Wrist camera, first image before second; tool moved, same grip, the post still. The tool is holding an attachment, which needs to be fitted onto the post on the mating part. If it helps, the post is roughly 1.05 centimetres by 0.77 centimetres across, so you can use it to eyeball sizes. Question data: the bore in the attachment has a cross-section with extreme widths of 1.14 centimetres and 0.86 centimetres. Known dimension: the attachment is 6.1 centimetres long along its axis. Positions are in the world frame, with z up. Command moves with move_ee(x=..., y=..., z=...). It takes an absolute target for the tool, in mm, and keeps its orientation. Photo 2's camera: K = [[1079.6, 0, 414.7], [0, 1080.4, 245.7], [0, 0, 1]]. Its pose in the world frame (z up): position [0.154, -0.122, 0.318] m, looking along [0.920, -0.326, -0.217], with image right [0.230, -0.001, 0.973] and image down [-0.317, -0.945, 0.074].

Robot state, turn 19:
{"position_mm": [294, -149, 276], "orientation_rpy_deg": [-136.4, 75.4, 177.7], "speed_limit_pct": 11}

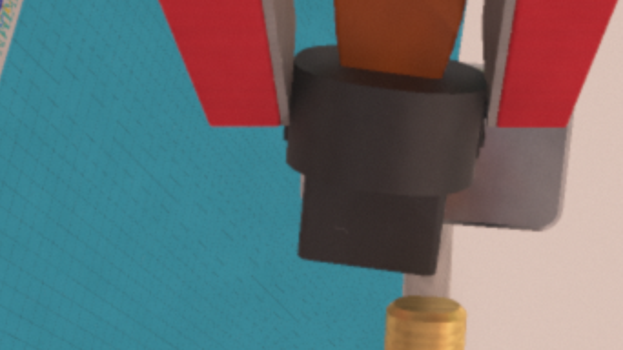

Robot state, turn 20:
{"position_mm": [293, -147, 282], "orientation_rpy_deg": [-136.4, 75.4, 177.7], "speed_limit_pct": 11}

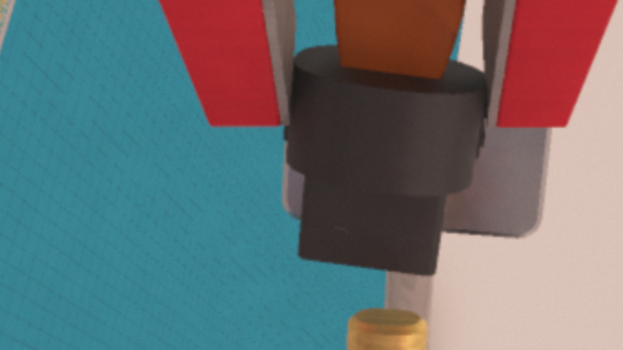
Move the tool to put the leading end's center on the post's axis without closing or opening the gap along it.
move_ee(x=284, y=-147, z=287)
